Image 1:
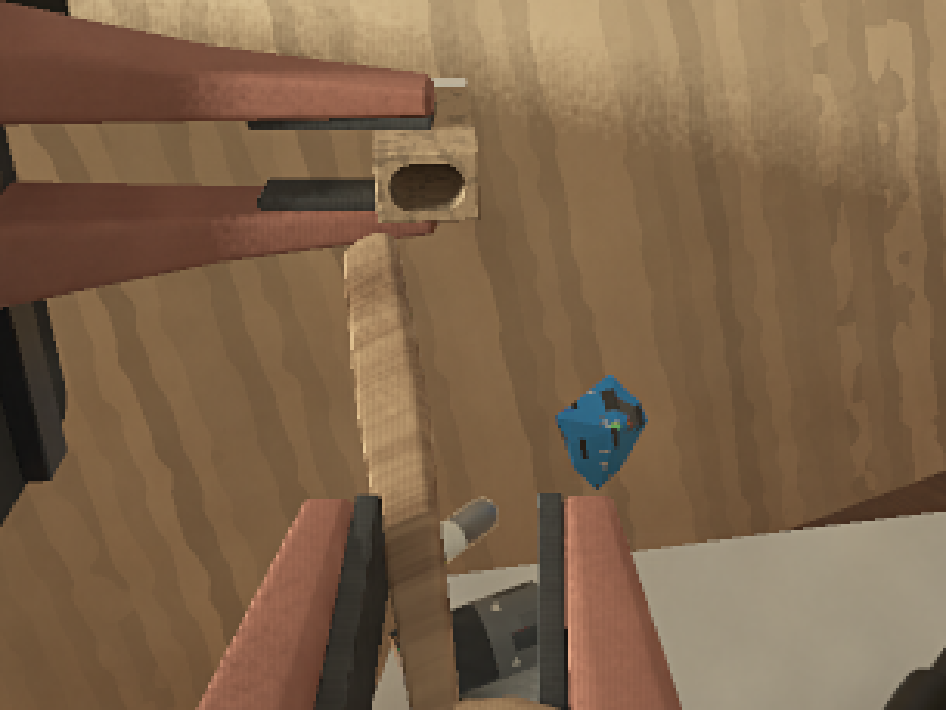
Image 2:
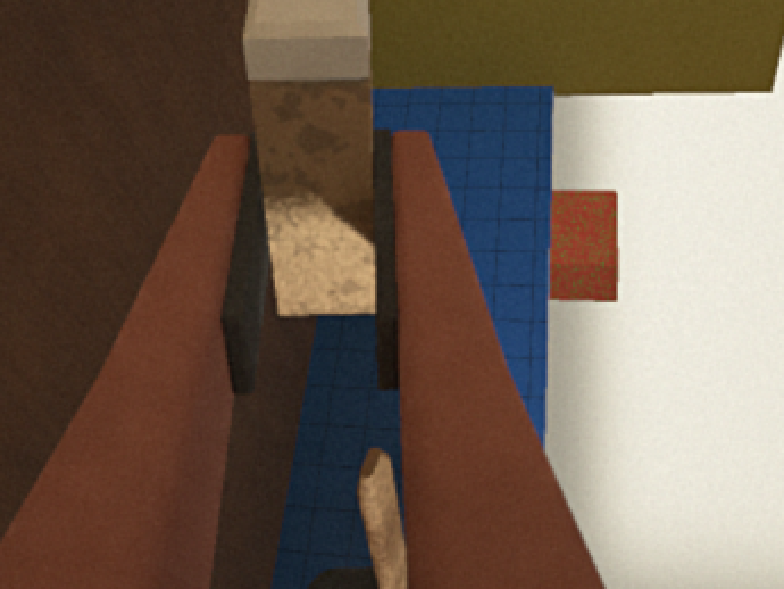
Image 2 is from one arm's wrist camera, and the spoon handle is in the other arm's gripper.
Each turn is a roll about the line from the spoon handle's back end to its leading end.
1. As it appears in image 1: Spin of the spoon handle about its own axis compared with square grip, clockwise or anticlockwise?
anticlockwise
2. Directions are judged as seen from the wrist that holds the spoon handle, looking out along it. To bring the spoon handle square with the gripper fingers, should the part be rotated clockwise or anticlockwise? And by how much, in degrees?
clockwise, 22.4 degrees
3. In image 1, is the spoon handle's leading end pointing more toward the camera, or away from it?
away
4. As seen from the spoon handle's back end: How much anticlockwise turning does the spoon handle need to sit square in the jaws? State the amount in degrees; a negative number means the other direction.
-22.4
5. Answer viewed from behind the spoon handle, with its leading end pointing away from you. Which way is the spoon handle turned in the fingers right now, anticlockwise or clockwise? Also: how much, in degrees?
anticlockwise, 22.4 degrees
